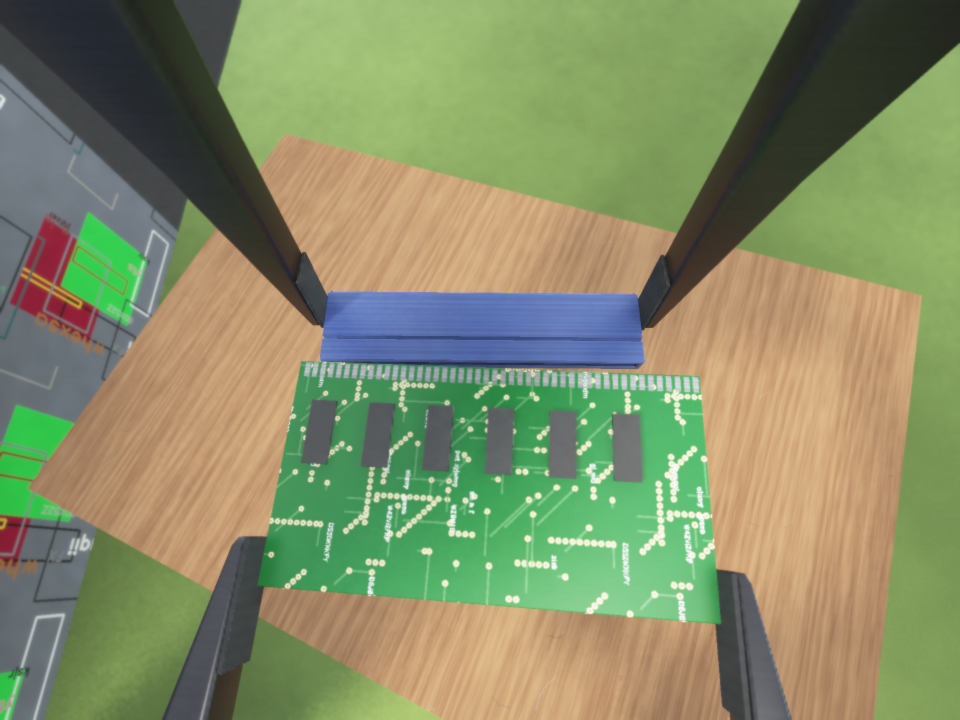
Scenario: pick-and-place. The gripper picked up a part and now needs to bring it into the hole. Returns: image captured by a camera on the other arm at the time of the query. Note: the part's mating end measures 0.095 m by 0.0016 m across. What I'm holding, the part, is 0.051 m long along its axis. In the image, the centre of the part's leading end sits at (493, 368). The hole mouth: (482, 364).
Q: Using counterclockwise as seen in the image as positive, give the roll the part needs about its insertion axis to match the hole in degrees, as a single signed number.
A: -4

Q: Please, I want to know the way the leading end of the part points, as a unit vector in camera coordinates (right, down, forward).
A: [0.06, -0.94, 0.33]

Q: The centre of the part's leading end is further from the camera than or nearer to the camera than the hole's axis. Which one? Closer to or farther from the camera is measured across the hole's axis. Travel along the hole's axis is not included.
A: nearer

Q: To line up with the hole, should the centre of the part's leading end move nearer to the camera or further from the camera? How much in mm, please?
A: further, 33.7 mm

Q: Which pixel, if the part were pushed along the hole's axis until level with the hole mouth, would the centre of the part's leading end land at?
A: (493, 321)

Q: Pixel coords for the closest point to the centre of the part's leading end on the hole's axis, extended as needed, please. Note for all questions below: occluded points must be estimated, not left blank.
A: (481, 403)
